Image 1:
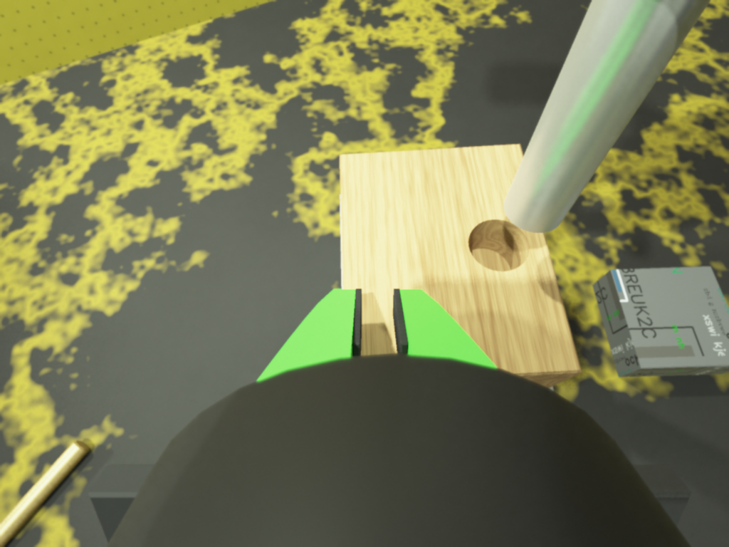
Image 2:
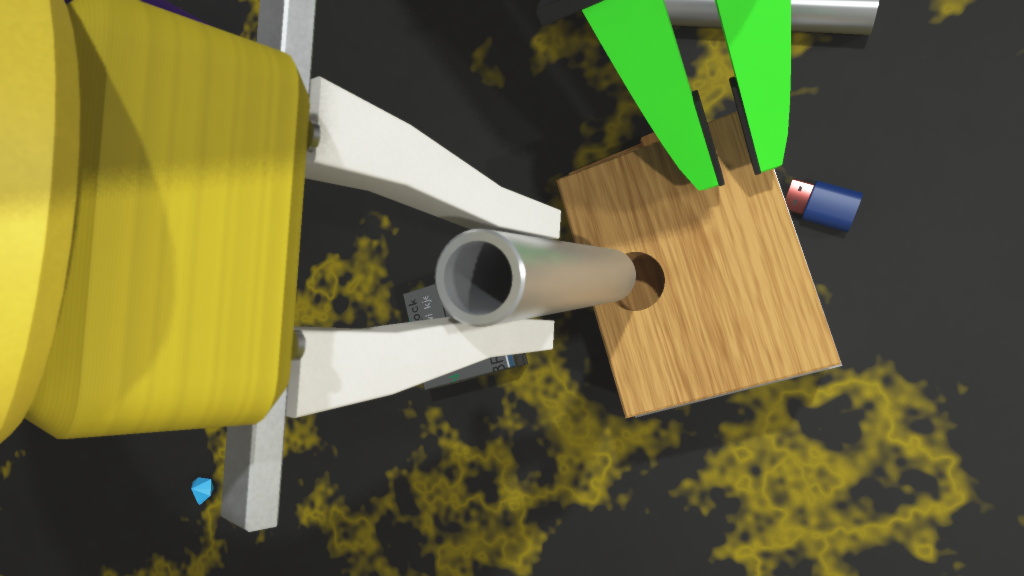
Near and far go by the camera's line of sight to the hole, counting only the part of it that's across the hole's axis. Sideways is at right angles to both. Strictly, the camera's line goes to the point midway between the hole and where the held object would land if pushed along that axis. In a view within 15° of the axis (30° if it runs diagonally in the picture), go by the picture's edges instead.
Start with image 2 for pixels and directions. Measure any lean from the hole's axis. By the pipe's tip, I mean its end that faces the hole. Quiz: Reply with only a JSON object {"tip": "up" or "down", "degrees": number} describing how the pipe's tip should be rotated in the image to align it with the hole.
{"tip": "down", "degrees": 5}

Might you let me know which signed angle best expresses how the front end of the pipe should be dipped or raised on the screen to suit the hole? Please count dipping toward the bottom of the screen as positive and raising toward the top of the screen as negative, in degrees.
+5°

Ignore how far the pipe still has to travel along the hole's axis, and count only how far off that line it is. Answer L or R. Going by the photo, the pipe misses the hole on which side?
L

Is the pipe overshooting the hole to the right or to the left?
left

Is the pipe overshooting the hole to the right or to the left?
left
